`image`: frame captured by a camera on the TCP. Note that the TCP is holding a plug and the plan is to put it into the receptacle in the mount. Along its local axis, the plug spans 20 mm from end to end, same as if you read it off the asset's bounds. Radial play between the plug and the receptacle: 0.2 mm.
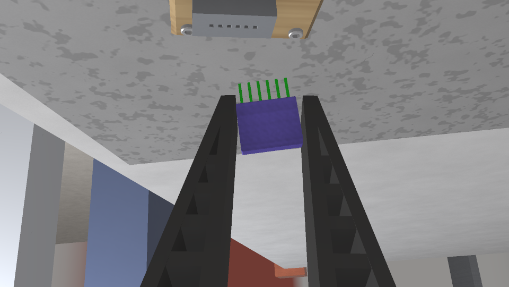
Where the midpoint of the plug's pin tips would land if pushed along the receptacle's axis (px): (258, 24)
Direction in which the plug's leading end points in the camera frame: [-0.13, -0.94, 0.33]
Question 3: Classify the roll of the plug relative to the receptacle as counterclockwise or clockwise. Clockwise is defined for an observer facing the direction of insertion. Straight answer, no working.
Counterclockwise
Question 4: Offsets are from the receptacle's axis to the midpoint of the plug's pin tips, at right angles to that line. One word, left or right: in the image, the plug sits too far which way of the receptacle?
right
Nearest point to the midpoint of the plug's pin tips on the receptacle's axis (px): (236, 83)
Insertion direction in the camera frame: [-0.06, -0.94, 0.35]
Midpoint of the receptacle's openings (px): (233, 26)
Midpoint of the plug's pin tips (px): (262, 81)
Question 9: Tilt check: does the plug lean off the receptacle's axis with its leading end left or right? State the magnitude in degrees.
Left, 4 degrees
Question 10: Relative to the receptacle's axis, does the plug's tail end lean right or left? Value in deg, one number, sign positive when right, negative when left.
+4
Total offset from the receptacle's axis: 7.2 mm
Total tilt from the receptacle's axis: 4 degrees
